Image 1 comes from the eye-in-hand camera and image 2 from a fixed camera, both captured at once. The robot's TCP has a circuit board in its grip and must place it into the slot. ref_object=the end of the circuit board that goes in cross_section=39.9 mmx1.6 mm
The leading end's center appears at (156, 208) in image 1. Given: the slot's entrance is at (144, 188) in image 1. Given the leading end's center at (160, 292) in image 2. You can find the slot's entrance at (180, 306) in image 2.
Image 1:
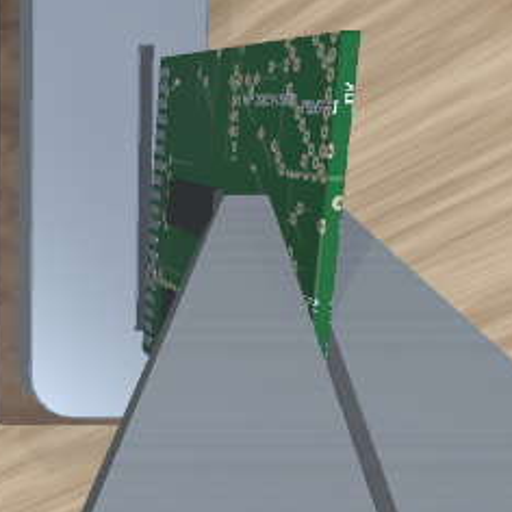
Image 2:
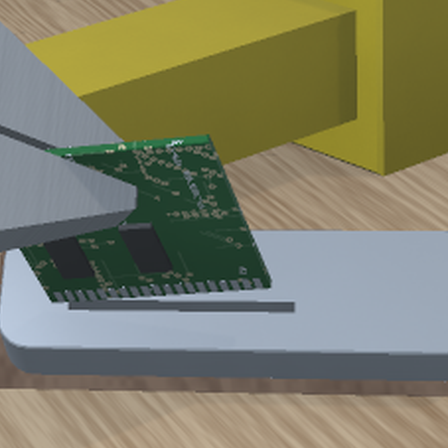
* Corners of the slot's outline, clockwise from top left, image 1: (138, 44), (153, 44), (149, 330), (134, 330)
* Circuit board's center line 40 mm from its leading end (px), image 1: (289, 256)
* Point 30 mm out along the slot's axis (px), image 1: (229, 170)
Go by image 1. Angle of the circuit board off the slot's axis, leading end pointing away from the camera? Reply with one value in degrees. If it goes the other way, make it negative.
2
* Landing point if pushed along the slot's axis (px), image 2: (163, 306)
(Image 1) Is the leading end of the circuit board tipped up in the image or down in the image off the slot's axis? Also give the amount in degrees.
Up, 9°
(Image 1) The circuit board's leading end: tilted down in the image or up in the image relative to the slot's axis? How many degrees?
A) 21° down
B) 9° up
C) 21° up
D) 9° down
B
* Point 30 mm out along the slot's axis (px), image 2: (164, 220)
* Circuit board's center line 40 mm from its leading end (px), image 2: (99, 173)
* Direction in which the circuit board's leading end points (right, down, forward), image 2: [0.33, 0.51, 0.79]
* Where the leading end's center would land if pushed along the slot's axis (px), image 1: (144, 209)
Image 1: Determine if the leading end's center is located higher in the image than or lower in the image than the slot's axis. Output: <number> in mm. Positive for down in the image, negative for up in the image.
3.0
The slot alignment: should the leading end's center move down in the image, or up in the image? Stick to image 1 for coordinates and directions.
Up
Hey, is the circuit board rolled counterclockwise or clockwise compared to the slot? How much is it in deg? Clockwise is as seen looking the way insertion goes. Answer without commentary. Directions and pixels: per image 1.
0°
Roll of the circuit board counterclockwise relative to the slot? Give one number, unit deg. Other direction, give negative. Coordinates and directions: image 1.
0
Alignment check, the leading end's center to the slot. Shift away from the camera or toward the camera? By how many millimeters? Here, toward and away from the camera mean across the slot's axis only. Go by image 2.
Toward, 0.6 mm
